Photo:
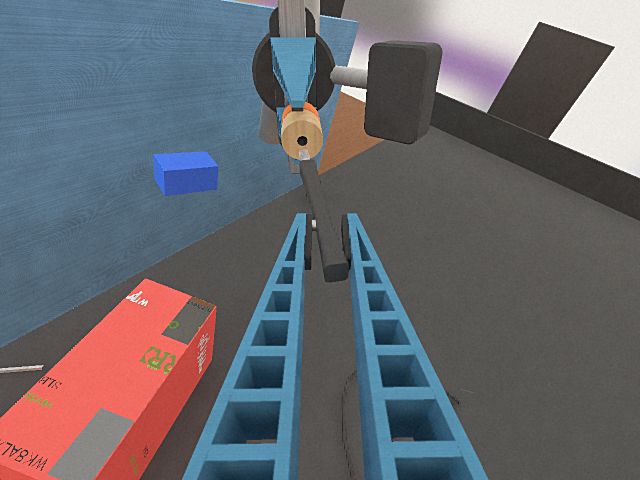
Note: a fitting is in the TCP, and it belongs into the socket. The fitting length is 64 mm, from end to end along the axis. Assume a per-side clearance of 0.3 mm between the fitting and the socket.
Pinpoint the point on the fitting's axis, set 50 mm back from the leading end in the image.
(326, 236)
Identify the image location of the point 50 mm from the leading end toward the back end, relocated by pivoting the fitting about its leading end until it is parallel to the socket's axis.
(310, 238)
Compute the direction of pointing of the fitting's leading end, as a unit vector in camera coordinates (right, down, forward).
[-0.18, -0.67, 0.72]
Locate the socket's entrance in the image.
(302, 141)
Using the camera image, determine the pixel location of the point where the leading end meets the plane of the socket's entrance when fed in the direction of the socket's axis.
(302, 134)
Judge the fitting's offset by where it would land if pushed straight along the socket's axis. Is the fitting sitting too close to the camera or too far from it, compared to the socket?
Too close
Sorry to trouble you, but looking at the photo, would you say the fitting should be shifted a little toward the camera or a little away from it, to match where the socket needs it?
away
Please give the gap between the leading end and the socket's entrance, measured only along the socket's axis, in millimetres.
16 mm
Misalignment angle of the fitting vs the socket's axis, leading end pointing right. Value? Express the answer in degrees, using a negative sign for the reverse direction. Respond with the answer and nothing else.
-5
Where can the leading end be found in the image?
(303, 152)
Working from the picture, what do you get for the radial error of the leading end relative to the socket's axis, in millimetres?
3 mm
